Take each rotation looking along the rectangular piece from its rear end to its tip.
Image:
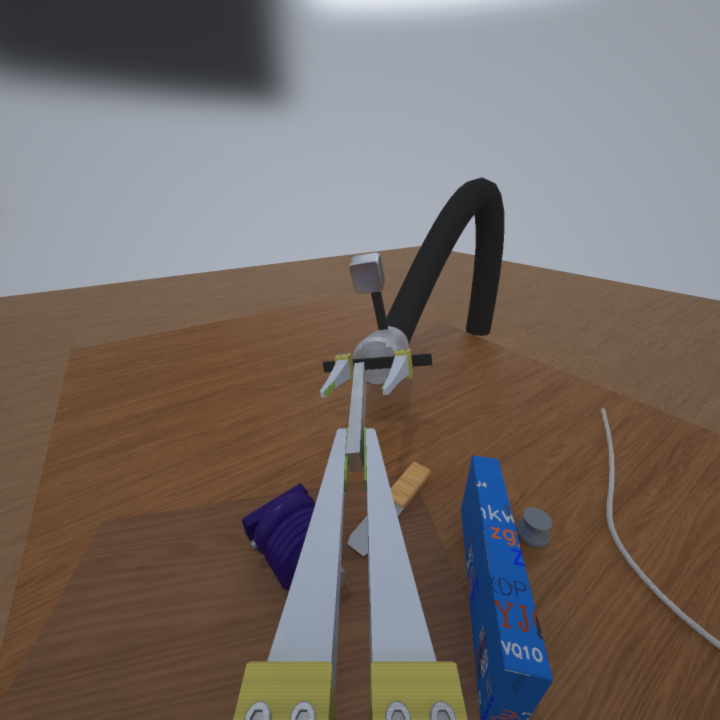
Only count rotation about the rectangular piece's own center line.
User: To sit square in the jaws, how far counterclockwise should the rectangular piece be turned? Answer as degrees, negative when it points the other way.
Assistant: -9
